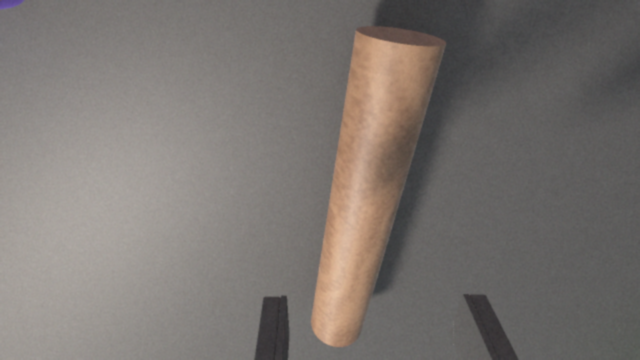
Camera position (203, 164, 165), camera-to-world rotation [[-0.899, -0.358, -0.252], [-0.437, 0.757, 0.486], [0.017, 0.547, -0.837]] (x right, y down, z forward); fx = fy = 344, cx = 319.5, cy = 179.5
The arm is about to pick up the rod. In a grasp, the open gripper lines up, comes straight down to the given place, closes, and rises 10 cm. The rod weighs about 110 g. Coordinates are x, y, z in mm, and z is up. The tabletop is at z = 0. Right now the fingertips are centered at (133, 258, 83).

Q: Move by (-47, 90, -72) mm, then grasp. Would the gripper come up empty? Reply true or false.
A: false

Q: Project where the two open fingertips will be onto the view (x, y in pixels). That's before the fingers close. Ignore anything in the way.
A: (306, 314) and (394, 313)

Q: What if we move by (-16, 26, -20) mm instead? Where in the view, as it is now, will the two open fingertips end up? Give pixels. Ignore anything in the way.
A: (300, 317) and (433, 316)

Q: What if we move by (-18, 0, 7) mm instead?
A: (332, 343) and (500, 341)

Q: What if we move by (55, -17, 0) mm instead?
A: (149, 240) and (350, 239)

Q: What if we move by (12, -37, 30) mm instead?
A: (295, 325) and (551, 322)

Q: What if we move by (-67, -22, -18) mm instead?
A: (449, 290) and (592, 288)

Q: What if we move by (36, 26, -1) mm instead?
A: (178, 328) and (340, 326)
